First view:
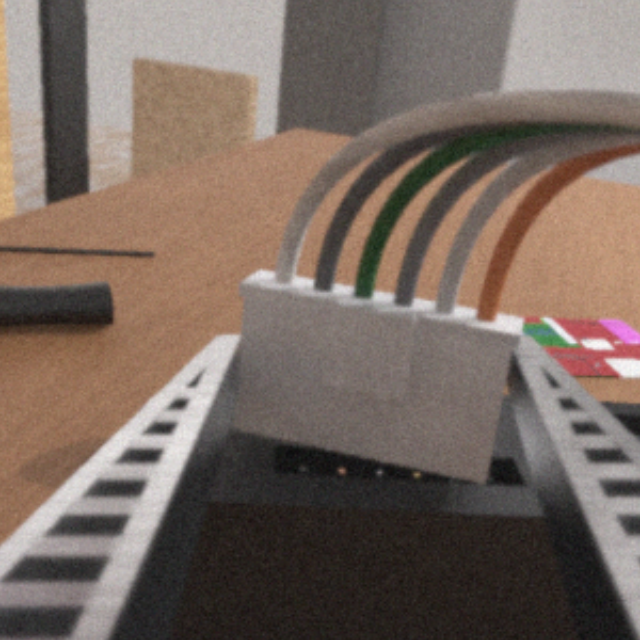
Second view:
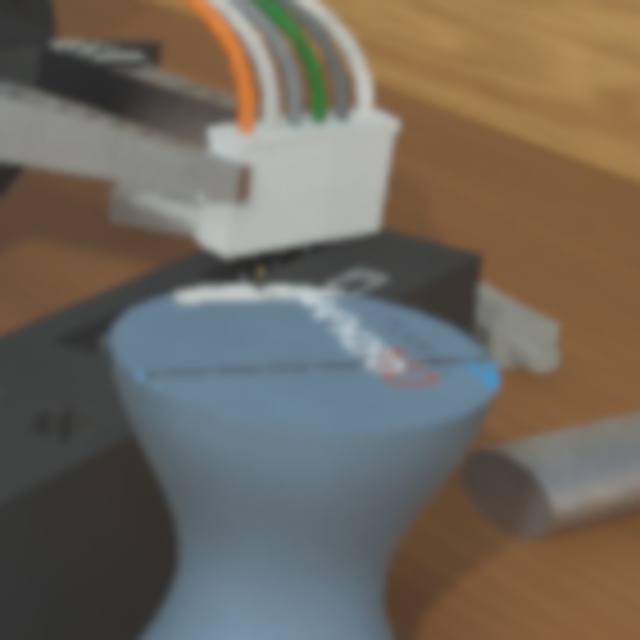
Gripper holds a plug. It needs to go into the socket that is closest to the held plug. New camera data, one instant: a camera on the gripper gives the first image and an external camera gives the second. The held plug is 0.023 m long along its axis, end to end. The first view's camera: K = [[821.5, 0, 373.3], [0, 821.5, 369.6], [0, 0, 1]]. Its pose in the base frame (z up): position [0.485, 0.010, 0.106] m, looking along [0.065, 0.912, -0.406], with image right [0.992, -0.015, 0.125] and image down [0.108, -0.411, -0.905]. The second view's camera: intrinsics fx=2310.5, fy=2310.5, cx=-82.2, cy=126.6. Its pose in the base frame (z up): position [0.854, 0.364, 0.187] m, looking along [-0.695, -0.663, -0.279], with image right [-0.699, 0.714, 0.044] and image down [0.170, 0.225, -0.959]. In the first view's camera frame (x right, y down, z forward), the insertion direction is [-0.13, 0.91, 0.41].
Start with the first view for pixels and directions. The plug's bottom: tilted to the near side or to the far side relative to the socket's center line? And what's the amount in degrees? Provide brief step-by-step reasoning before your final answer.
If it were straight, the plug would be seen about 61° from end-on
It's seen about 65° from end-on
Its rear end leans 65 - 61 = 4° to the far side, so its bottom points to the near side
So: Near side, 4°
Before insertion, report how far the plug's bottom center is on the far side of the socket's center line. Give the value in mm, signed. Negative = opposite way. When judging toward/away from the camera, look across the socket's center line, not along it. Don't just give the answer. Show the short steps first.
The first view: bottom at (362, 445), socket at (399, 465)
The second view: bottom at (288, 236), socket at (269, 258)
Let g be the gap along the axis, d the offset away from the first view's camera, and s the offset to the right in the first view
s ≈ -6.2 mm
In the first view it looks 2.1 mm out along the axis: 0.86 g + 0.5 d + 0.01 s = 2.1
In the second view it looks 3.3 mm across the axis (right is positive): 0.77 d - 0.64 s = 3.3
Solving: g = 3.0 mm, d = -0.9 mm
So: -0.9
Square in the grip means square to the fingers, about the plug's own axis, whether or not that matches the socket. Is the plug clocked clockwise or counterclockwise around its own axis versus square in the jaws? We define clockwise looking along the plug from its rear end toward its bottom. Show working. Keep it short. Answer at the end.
Across its bottom, its midline runs from (243, 420) to (487, 472)
Square in the fingers, that would run from (236, 430) to (486, 460)
So it's rolled about 12° clockwise
So: Clockwise
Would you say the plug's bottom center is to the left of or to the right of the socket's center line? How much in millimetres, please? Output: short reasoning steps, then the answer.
Bottom at (362, 445), socket at (399, 465)
Gap along the axis ≈ 3.0 mm
Pushed straight in, it lands at (360, 462)
Its miss has a component of 39.8 px left
Scale that way ≈ 6.4 px/mm
Offset = 39.8 / 6.4 = 6.2 mm
So: Left, 6.2 mm
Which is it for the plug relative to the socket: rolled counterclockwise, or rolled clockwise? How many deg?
Clockwise, 19°
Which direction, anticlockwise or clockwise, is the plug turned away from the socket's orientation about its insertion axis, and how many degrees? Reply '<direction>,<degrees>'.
clockwise,19
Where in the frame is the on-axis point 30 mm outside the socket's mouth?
(429, 284)
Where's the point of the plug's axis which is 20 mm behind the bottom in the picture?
(379, 322)
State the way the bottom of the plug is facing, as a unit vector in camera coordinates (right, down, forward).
[-0.13, 0.93, 0.34]
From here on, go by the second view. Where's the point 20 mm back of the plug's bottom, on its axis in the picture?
(303, 140)
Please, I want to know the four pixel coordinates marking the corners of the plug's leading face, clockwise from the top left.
(197, 241), (348, 216), (377, 231), (225, 257)
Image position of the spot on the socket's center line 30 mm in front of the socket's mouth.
(283, 109)
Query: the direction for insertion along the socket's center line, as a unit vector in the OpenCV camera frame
[-0.04, 0.96, 0.28]
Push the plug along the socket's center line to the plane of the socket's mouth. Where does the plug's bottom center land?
(287, 251)
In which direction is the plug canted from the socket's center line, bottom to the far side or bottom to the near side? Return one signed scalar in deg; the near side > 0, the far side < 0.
-3
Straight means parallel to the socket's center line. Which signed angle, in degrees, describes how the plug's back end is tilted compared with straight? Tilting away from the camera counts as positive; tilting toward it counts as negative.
-3°
